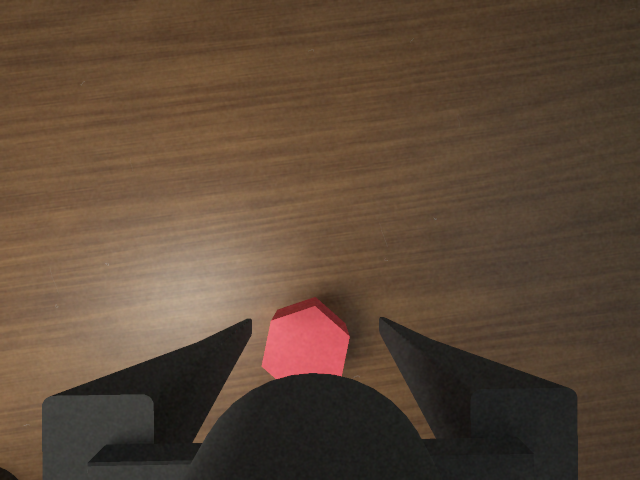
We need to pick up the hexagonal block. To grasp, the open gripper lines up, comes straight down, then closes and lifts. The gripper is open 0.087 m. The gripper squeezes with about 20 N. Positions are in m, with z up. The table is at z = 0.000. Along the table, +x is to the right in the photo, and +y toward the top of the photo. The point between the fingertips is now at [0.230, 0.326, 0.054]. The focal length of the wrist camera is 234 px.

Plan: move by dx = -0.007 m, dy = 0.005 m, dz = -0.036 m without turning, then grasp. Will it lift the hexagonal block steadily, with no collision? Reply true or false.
false

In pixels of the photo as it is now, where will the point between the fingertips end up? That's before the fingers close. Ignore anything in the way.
[307, 303]

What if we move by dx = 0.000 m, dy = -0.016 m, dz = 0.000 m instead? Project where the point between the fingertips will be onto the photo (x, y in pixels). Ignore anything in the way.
[316, 348]

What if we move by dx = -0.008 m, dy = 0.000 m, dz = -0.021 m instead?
[305, 315]

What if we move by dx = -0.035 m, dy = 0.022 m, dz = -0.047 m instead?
[276, 281]

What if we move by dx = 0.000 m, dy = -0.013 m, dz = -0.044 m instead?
[316, 321]

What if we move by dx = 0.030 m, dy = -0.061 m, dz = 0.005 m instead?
[360, 420]

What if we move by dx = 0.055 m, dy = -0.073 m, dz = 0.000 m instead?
[395, 431]
